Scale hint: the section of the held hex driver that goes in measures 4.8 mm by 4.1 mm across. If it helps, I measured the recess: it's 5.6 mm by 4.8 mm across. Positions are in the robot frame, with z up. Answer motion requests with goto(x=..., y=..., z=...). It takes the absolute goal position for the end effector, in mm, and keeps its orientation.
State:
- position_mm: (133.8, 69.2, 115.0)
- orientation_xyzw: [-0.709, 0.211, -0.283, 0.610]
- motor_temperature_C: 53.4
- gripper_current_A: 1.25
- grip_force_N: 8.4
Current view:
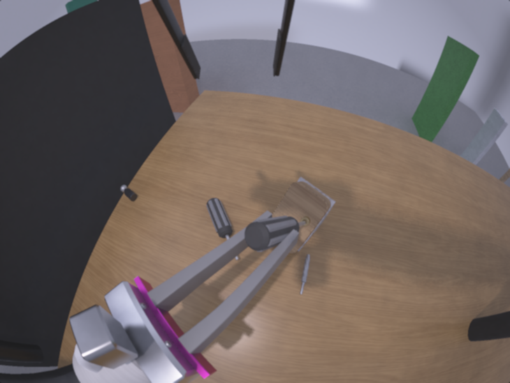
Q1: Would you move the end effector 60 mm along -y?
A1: goto(x=133.8, y=9.2, z=115.0)

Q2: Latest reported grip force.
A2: 8.4 N
